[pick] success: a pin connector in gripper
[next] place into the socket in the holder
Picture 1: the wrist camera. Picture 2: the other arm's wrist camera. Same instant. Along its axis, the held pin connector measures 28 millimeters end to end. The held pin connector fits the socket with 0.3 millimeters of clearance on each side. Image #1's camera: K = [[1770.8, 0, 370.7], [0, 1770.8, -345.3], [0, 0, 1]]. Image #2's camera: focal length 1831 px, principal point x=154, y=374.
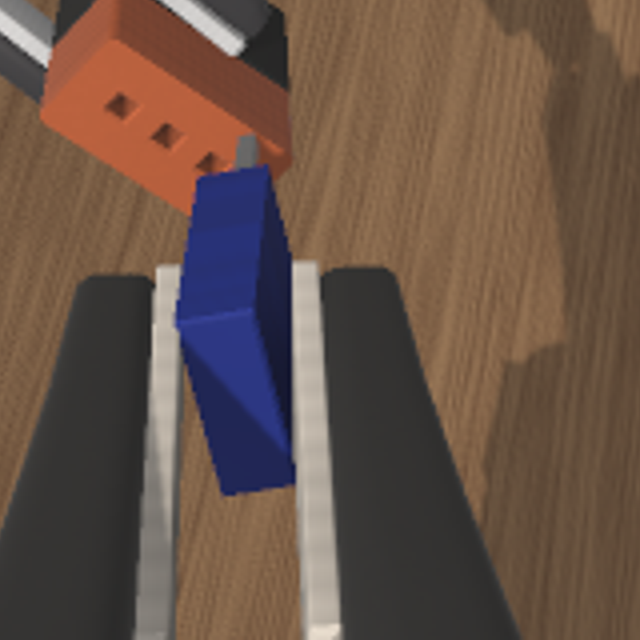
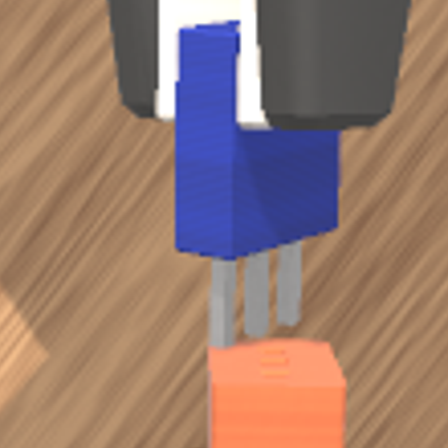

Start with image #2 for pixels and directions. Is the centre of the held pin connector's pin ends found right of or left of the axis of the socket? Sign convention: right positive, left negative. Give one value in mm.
-1.6
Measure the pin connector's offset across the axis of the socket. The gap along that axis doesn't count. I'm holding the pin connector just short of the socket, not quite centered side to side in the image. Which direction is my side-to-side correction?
Rightward.
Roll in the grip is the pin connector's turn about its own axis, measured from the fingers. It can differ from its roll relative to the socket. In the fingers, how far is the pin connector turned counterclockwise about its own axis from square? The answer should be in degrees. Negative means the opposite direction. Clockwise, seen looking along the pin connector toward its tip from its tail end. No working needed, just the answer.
12
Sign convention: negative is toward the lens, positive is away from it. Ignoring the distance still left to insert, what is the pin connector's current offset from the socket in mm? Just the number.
9.7
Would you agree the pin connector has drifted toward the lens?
No
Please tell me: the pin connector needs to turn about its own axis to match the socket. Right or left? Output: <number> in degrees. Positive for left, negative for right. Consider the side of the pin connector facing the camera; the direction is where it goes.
-38
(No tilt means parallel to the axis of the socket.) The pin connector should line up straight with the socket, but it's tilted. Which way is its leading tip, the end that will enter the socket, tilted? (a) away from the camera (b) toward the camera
a
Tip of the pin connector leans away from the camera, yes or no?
Yes
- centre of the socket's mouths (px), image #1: x=167, y=138
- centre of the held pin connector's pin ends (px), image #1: x=260, y=190
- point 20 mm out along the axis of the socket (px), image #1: x=159, y=296
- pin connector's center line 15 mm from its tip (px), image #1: x=249, y=298
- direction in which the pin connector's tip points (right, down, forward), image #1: [0.00, -0.30, 0.95]
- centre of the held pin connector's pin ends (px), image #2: x=255, y=333
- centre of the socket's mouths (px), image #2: x=273, y=361
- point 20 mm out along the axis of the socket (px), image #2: x=278, y=123
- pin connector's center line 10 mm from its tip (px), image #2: x=258, y=224
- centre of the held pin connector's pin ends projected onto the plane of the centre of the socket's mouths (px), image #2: x=255, y=341
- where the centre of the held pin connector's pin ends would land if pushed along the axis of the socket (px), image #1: x=260, y=185
